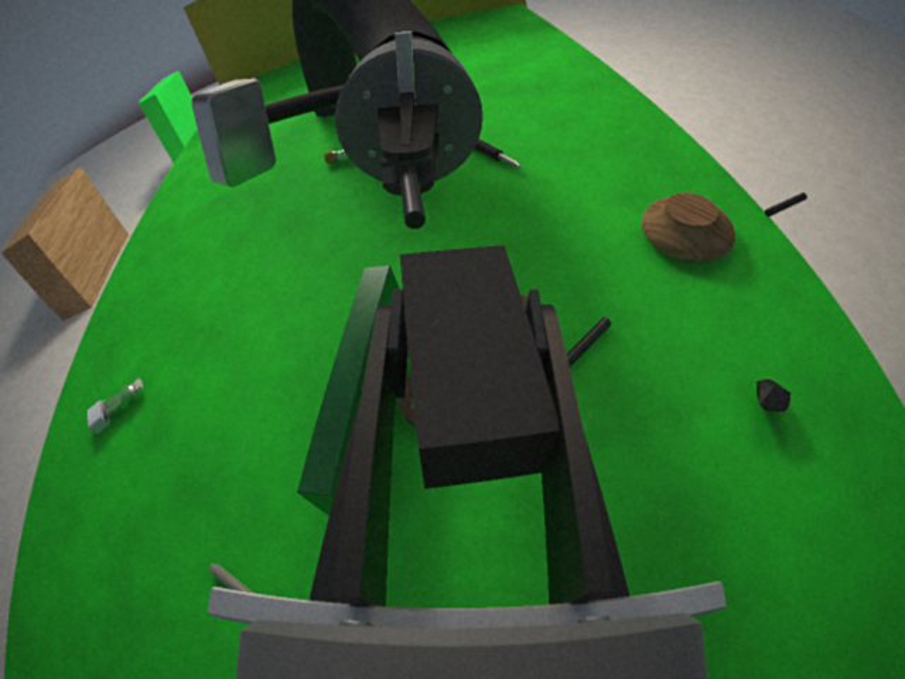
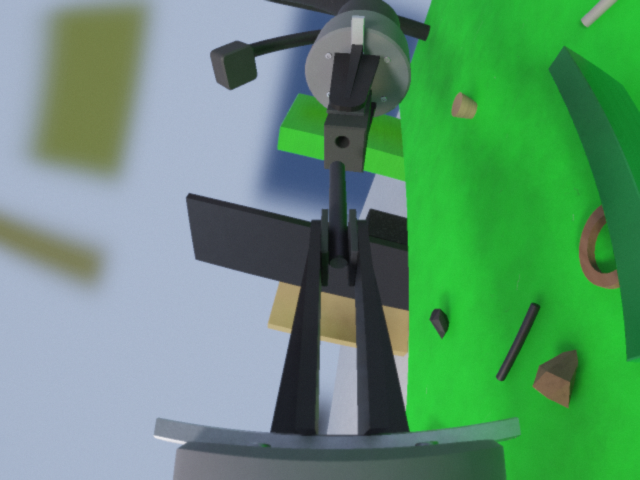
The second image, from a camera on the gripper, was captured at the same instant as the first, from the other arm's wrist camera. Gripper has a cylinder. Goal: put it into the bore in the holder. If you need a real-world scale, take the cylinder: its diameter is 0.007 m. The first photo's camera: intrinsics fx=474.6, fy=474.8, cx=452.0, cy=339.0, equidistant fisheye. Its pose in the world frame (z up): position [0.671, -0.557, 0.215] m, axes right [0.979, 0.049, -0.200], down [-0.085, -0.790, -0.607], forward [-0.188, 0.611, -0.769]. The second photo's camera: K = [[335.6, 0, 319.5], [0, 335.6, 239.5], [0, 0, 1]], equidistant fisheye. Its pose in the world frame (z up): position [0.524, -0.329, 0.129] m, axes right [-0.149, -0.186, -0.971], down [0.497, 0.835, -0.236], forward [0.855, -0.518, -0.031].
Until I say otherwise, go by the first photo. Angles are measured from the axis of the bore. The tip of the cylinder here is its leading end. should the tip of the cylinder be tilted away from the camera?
yes

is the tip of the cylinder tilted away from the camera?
no

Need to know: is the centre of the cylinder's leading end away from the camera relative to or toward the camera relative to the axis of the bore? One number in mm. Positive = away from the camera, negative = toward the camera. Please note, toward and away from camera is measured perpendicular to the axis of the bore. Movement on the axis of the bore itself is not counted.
1
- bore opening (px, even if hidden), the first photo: (434, 275)
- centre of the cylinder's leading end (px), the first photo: (415, 220)
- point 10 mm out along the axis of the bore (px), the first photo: (430, 252)
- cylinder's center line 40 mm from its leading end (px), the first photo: (408, 174)
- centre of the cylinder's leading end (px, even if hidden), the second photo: (337, 166)
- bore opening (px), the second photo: (342, 142)
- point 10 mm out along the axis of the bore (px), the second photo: (339, 152)
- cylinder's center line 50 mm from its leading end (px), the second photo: (338, 249)
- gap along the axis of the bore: 28 mm
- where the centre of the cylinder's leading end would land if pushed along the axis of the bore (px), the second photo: (344, 137)
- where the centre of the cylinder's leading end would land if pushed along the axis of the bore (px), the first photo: (422, 279)

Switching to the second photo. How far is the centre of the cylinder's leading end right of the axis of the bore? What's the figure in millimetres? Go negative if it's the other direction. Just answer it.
0

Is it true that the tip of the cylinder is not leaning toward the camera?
Yes
